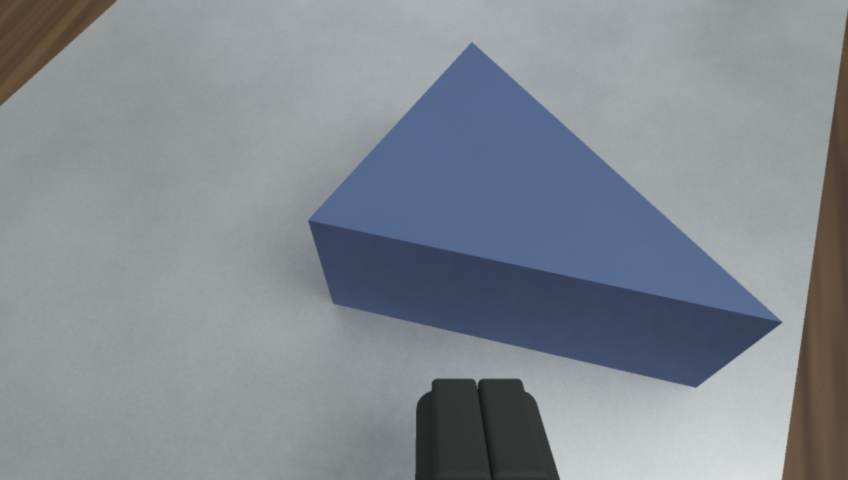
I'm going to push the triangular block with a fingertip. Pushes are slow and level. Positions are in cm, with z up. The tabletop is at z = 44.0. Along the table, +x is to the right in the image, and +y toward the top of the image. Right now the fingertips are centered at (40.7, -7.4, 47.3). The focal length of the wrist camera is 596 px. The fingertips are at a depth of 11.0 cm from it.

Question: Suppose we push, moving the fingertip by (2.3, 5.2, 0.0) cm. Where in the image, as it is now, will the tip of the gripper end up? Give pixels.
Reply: (565, 190)

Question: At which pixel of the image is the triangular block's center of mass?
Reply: (499, 230)

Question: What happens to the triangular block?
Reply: It slides, and turns counterclockwise by about 30° (seen from above).
